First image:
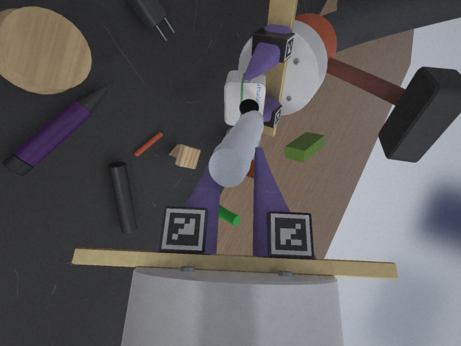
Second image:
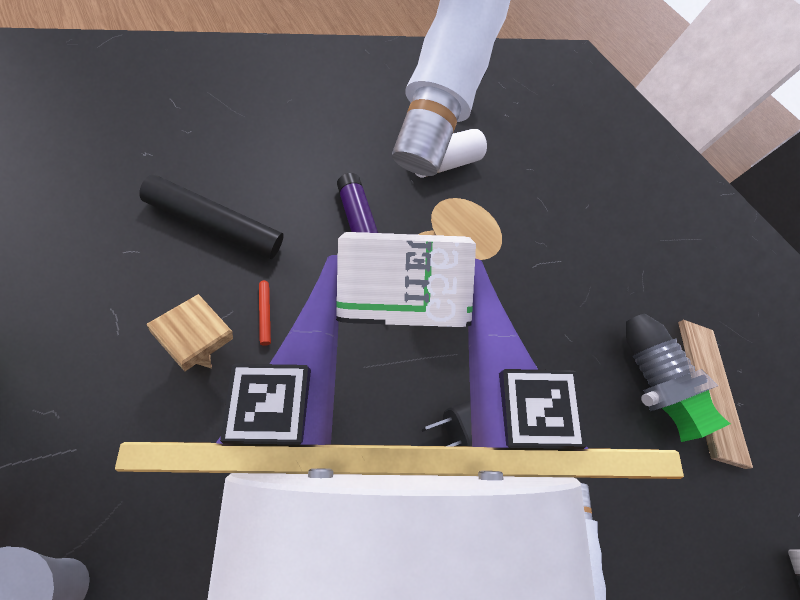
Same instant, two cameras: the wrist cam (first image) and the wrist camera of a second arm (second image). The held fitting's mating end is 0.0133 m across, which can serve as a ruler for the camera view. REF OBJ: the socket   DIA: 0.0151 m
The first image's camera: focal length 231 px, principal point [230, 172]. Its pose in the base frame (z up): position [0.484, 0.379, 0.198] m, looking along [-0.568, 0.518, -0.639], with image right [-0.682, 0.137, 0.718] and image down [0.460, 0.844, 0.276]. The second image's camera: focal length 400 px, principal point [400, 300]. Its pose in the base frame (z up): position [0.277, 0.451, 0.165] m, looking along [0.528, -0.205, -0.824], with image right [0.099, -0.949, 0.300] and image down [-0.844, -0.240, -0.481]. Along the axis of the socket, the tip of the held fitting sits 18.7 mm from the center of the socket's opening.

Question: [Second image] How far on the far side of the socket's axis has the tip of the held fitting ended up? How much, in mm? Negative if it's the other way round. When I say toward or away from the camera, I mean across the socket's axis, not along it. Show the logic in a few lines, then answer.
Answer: The second image: tip at [414, 164], socket at [404, 236]
The first image: tip at [254, 119], socket at [249, 108]
Let g be the gap along the axis, d the offset away from the second image's camera, and s the offset to the right in the second image
s ≈ 1.9 mm
In the second image it looks 18.9 mm out along the axis: 1.0 g - 0.06 d = 18.9
In the first image it looks 4.3 mm across the axis (right is positive): -1.0 d + 0.02 s = 4.3
Solving: g = 18.6 mm, d = -4.3 mm
Final answer: -4.3
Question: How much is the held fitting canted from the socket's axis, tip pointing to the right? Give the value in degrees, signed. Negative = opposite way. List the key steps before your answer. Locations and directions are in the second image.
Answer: Tip at [414, 164]
30 mm back along its center line: [453, 60]
If it were straight, that would be at [419, 44]
The difference has a component of 35.3 px to the right
At about 3.82 px/mm, that's 35.3 / 3.82 = 9.2 mm
Its tail end leans asin(9.2 / 30) = 18° that way, so its tip points to the left
Final answer: -18
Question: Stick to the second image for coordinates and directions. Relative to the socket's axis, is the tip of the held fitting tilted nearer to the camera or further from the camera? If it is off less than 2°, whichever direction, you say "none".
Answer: nearer
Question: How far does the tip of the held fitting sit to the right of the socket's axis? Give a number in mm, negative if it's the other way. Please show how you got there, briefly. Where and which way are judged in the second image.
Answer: Tip at [414, 164], socket at [404, 236]
Gap along the axis ≈ 18.7 mm
Pushed straight in, it lands at [411, 235]
Its miss has a component of 7.1 px to the right
Scale that way ≈ 3.65 px/mm
Offset = 7.1 / 3.65 = 1.9 mm
Final answer: +1.9
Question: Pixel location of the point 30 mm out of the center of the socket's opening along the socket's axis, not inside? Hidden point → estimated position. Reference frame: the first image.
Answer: [247, 130]
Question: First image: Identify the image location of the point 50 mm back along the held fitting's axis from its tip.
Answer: [241, 142]
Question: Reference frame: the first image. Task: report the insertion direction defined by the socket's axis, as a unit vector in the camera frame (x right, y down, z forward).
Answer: [0.10, -0.71, 0.70]
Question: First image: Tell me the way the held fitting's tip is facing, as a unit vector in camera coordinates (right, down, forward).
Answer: [0.22, -0.44, 0.87]
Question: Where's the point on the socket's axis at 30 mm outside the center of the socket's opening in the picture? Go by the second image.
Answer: [409, 125]
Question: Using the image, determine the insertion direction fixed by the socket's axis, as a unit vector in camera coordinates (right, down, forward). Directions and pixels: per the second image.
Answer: [-0.04, 0.99, 0.10]
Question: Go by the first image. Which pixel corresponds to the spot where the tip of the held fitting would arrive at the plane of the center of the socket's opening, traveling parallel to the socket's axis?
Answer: [254, 106]
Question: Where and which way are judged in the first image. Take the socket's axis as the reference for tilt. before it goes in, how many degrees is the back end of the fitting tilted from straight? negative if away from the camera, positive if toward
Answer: +18°
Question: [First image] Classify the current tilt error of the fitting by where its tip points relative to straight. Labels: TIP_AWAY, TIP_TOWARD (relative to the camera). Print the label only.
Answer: TIP_AWAY
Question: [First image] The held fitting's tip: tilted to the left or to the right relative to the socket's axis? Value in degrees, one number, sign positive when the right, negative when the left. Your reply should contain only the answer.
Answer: +7
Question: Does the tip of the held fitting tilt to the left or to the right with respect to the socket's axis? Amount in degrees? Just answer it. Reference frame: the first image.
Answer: right, 7°
